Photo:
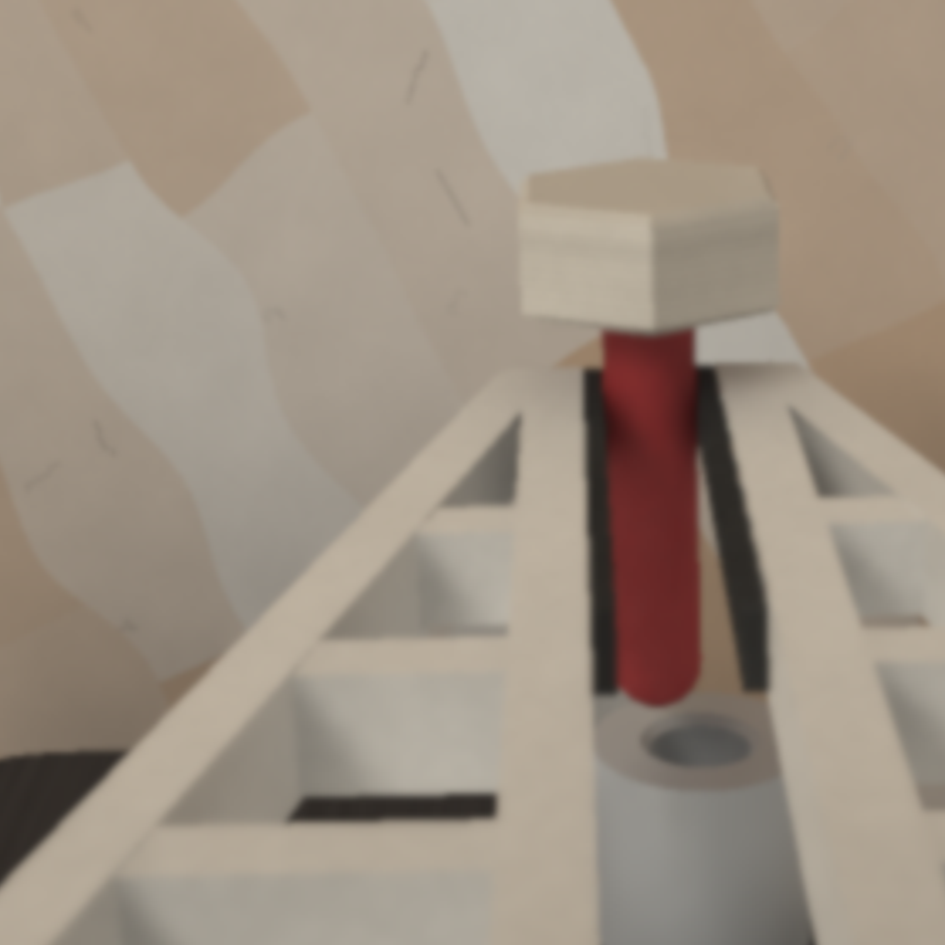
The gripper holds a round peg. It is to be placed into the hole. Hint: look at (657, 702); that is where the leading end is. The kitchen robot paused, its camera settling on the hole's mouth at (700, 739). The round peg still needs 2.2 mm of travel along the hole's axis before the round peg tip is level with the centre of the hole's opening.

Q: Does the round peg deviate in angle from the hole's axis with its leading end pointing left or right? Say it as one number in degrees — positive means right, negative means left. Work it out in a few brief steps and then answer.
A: Leading end at (657, 702)
30 mm back along its center line: (645, 197)
If it were straight, that would be at (645, 197)
The difference has a component of 0.0 px right
At about 18.29 px/mm, that's 0.0 / 18.29 = 0.0 mm
Its tail end leans asin(0.0 / 30) = 0° that way
Final answer: 0
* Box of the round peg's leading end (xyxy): [636, 693, 678, 711]
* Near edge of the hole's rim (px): (701, 763)
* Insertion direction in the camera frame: [0.04, 0.97, 0.23]
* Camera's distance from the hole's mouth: 13.4 cm
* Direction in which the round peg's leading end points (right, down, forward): [0.04, 0.97, 0.23]
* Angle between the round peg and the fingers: 90 degrees
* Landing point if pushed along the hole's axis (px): (658, 737)
